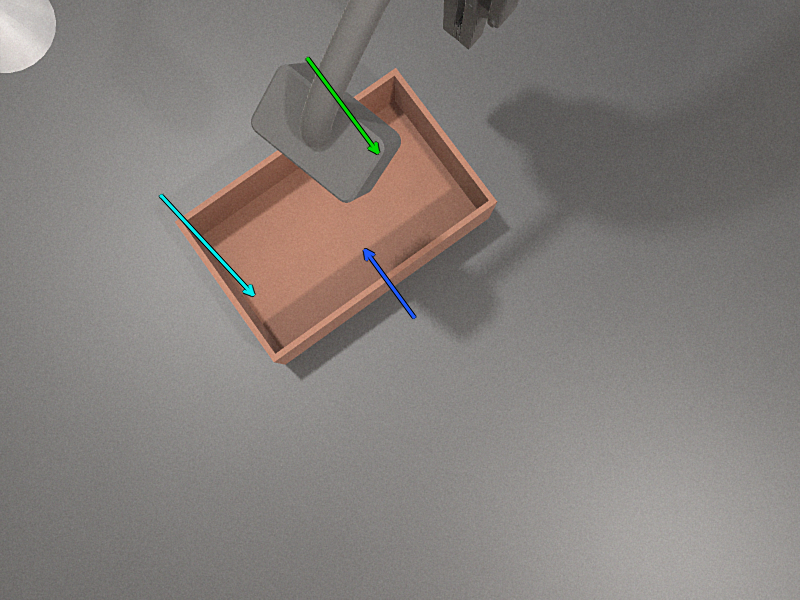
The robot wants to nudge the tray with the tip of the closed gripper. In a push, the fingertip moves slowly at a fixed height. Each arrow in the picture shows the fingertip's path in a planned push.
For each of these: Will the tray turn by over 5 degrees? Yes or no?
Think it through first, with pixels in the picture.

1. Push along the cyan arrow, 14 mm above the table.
Center of mass: (340, 222)
Path: (161, 195) to (252, 294)
Looking along the push, its line passes 81 mm right of the center of mass.
Pushing on the right turns it counterclockwise.
Answer: Yes
